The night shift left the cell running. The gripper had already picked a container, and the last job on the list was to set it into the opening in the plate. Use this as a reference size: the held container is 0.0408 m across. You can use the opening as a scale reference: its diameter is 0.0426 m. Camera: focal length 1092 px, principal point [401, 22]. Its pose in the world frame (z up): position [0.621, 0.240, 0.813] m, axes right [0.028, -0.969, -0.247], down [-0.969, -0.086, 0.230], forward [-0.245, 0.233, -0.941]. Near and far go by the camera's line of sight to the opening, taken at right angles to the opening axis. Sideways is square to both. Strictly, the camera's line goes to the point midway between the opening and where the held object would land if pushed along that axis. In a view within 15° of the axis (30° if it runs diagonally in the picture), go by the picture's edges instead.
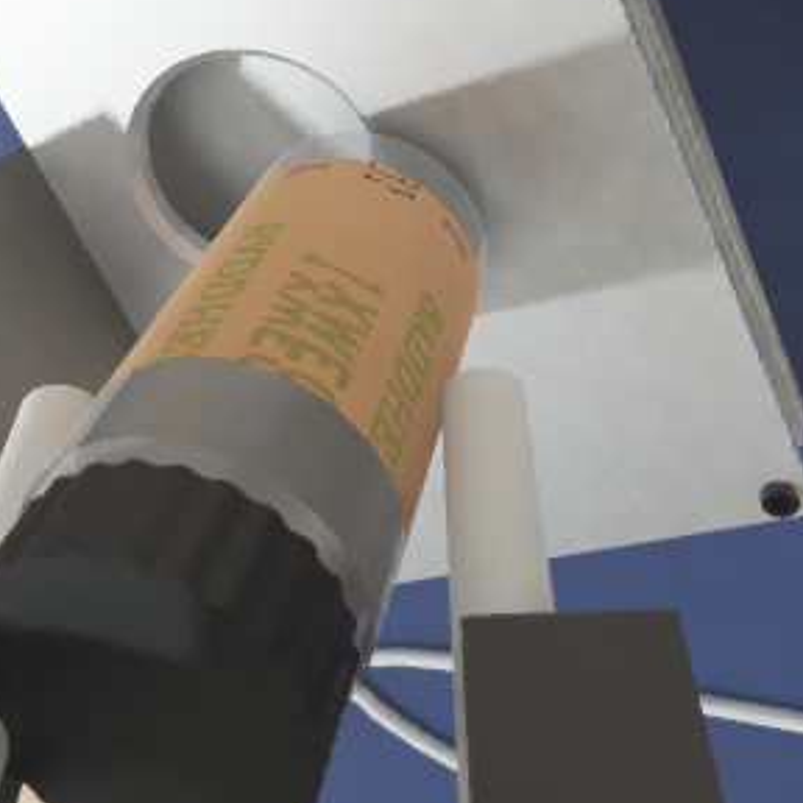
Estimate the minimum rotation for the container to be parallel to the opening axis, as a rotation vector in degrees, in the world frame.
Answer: [3, -2, 0]
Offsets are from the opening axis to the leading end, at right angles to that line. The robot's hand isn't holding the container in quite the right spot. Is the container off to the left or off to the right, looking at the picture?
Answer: It's off to the right.
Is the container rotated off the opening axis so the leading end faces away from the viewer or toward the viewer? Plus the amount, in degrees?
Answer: 0°
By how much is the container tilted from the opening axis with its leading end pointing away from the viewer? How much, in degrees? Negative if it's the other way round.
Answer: 0
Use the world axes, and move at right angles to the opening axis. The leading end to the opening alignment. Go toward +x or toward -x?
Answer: +x
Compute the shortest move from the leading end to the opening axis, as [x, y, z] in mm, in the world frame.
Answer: [8.7, 20.0, 2.5]
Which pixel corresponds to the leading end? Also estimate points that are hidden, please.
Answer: [369, 236]
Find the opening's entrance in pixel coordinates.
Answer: [254, 175]
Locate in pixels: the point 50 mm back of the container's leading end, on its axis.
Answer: [266, 441]
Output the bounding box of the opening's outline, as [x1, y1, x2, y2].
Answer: [136, 60, 377, 281]
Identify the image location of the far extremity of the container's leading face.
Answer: [328, 313]
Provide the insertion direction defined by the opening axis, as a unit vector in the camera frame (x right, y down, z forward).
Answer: [0.19, -0.37, 0.91]
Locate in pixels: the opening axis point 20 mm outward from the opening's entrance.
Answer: [213, 240]
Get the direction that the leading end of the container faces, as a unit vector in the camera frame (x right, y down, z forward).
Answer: [0.23, -0.34, 0.91]
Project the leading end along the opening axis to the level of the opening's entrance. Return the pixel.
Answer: [371, 232]
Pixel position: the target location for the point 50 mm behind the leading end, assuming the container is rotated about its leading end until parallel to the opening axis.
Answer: [285, 454]
